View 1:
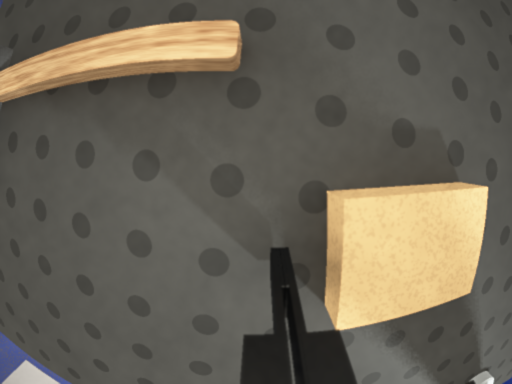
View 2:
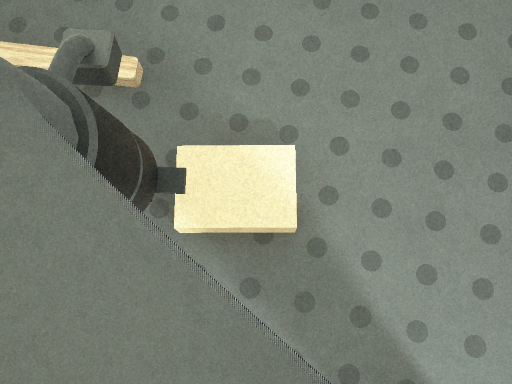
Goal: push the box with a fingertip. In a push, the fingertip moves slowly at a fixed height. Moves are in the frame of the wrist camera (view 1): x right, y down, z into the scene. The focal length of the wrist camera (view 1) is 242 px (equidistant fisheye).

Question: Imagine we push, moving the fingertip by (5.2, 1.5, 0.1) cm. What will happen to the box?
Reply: It slides, and turns counterclockwise by about 10° (seen from above).
